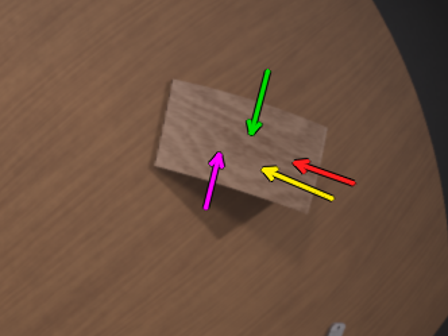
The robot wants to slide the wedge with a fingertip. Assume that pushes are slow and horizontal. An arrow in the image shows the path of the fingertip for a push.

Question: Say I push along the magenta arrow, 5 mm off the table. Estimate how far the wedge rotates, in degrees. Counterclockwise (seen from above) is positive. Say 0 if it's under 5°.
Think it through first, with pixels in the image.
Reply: The push goes from (205, 207) to (219, 154).
In the image, it goes mostly up.
The center of mass is at (256, 150). Projected to the push's height, it's at (250, 150).
The push's line passes left of the center of mass.
Pushing up, left of the center of mass, turns it clockwise.
Answer: -26
